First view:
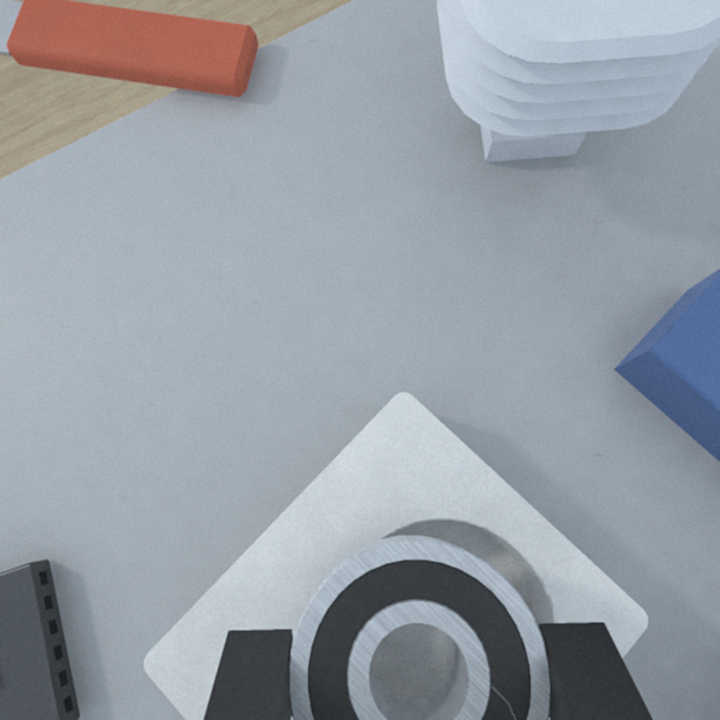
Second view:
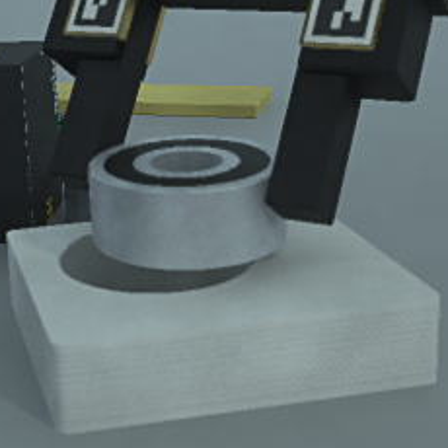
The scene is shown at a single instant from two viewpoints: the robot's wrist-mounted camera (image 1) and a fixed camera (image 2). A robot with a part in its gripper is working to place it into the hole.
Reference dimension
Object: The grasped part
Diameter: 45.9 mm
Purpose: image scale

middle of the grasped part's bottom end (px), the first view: [412, 651]
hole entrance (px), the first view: [447, 632]
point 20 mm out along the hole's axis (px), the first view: [460, 657]
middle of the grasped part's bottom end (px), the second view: [188, 233]
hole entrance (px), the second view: [155, 255]
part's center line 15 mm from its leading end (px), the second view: [186, 173]
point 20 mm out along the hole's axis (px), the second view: [152, 176]
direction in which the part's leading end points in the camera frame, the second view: [0.07, 0.96, 0.28]
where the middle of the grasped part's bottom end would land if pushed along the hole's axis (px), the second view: [189, 257]
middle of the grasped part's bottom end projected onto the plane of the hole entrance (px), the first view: [410, 644]
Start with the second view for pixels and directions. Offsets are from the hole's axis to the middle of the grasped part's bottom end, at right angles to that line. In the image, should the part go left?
Yes
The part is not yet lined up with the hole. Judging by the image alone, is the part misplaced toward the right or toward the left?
Toward the right
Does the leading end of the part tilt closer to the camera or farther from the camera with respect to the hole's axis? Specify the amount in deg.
farther, 1 deg
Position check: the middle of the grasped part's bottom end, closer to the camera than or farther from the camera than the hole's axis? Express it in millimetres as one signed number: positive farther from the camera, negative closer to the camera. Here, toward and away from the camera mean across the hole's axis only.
-2
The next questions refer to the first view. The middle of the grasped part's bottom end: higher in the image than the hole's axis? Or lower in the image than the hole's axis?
lower
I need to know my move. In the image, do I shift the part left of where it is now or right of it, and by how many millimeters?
Right of it, 8 mm
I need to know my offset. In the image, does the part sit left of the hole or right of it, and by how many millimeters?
Left of it, 8 mm
